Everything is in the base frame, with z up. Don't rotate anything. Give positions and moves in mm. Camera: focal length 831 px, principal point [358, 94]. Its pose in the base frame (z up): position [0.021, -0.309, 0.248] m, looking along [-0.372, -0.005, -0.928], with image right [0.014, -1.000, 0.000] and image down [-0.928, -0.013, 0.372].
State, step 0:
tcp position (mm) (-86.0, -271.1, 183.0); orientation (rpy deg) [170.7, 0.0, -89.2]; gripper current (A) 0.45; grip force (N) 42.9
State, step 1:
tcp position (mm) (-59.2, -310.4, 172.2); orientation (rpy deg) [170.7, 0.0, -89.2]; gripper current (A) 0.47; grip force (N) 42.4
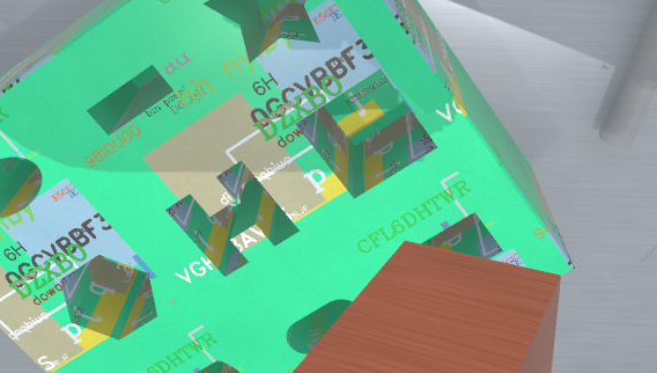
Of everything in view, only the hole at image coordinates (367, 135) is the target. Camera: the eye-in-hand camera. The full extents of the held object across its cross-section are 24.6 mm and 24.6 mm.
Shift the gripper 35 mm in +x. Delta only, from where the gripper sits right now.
(35.0, 0.0, 0.0)
